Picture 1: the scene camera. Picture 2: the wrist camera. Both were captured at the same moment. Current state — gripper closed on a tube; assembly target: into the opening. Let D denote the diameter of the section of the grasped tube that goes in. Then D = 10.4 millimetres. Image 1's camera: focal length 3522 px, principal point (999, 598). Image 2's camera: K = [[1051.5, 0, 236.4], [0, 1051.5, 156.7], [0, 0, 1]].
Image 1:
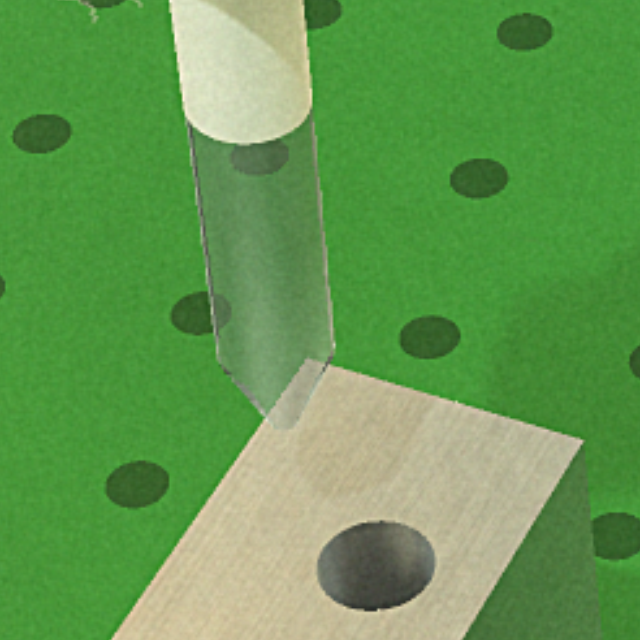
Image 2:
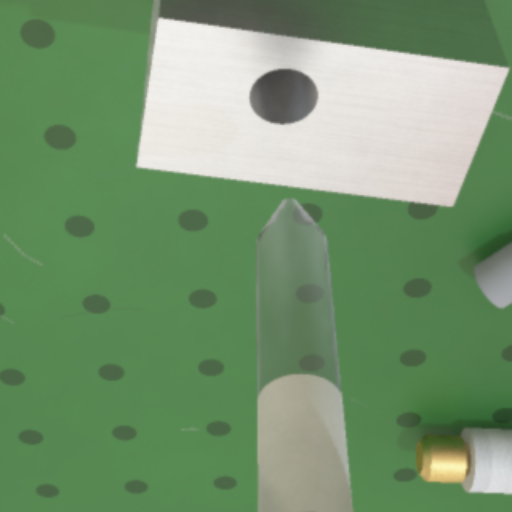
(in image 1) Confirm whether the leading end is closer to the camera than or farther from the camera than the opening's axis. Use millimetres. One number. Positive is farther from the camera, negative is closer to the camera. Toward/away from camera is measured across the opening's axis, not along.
2.5
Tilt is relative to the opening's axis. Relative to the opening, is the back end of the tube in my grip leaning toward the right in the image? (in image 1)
Yes
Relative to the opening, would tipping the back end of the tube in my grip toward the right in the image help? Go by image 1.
No
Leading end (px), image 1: (284, 420)
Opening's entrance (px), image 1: (376, 565)
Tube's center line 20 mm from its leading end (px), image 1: (266, 261)
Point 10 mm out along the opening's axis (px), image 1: (364, 495)
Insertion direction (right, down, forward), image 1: [-0.03, 0.64, 0.76]
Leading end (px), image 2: (289, 205)
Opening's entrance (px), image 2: (283, 97)
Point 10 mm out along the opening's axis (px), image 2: (286, 135)
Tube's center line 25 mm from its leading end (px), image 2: (295, 324)
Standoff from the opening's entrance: 19.0 mm
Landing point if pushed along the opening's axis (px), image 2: (284, 128)
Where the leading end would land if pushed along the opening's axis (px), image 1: (309, 557)
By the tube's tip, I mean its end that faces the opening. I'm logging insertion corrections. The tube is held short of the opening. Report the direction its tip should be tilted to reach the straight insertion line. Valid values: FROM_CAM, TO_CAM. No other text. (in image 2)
TO_CAM
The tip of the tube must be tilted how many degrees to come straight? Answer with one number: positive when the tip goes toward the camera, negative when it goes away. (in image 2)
+3°
